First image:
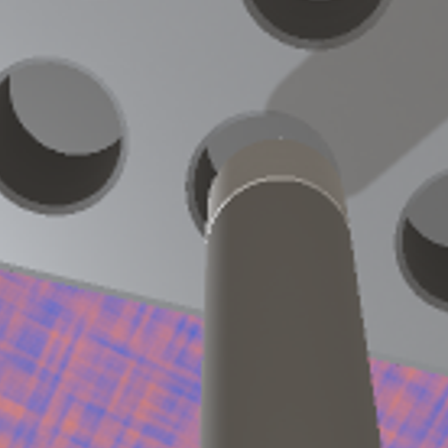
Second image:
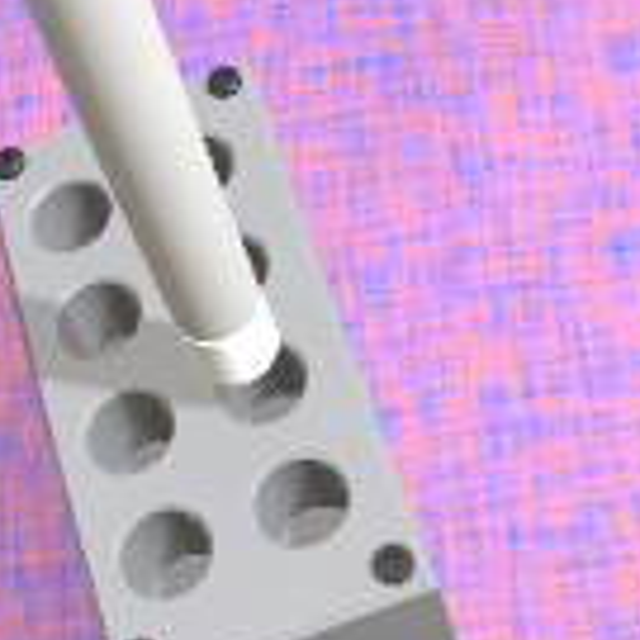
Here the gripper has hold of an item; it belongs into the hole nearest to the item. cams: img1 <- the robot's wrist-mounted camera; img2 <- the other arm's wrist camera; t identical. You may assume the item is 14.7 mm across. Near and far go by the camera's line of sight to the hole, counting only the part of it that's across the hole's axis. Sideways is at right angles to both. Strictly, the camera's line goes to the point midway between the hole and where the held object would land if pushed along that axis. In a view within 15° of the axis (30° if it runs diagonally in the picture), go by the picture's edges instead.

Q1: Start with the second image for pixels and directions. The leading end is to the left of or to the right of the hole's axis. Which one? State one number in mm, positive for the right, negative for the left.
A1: -1.3
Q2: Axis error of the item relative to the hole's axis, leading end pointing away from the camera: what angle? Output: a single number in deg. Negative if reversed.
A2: -3
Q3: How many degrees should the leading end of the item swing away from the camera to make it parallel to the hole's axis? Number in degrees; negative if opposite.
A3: 3
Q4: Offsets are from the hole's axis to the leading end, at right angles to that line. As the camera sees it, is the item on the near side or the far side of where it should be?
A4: the far side
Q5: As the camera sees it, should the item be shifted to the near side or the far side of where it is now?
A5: the near side
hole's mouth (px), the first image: x=263, y=189
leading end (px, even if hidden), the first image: x=276, y=205
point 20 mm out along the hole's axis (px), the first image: x=254, y=249
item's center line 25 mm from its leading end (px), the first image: x=281, y=290
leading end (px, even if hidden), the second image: x=236, y=350
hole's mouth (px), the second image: x=258, y=380
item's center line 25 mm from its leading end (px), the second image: x=199, y=265
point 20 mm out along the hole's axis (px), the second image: x=233, y=322
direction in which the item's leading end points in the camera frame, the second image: [0.03, 0.38, 0.93]
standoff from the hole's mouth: 9.1 mm
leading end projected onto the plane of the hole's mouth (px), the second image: x=248, y=375
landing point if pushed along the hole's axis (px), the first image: x=279, y=180
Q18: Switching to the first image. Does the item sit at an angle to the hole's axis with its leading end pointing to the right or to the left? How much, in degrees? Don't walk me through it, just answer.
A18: left, 3°
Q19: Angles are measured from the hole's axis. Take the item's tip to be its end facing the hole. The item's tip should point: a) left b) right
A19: b
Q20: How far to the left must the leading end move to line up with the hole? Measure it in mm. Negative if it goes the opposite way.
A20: 1.7
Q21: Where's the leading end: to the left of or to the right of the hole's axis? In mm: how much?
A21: right, 1.7 mm
